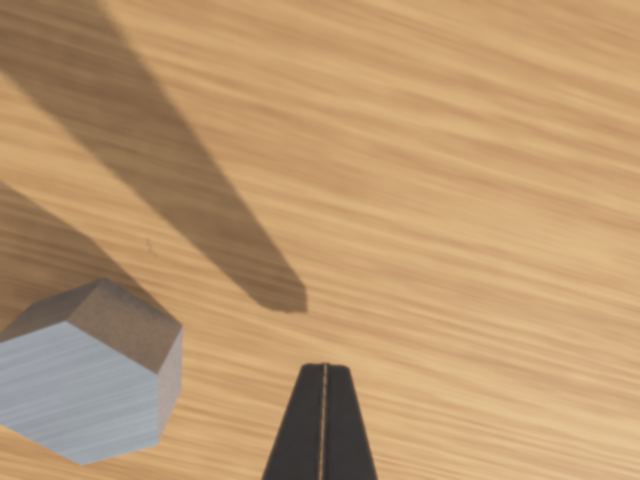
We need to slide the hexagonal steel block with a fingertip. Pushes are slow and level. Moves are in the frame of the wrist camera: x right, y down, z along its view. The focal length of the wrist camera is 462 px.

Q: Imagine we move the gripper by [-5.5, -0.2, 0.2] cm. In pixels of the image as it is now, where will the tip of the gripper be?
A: [82, 360]

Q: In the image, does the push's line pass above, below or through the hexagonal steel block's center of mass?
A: Above it

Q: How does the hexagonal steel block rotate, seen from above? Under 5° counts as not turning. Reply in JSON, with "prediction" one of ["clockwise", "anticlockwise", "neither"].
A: {"prediction": "anticlockwise"}
